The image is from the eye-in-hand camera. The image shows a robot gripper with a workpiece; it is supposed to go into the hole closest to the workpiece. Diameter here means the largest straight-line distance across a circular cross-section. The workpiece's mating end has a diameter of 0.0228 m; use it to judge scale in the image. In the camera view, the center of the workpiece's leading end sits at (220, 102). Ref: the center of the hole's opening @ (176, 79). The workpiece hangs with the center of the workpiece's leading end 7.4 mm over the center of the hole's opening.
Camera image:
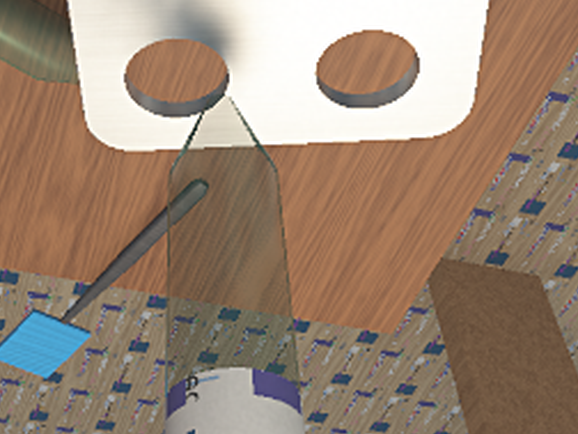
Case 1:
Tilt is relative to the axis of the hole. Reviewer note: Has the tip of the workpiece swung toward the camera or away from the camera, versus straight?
The tip has swung 5° toward the camera.
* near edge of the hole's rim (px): (175, 38)
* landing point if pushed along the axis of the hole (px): (218, 79)
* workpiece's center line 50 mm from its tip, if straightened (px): (231, 303)
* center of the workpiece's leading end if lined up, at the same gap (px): (176, 102)
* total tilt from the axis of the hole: 5°
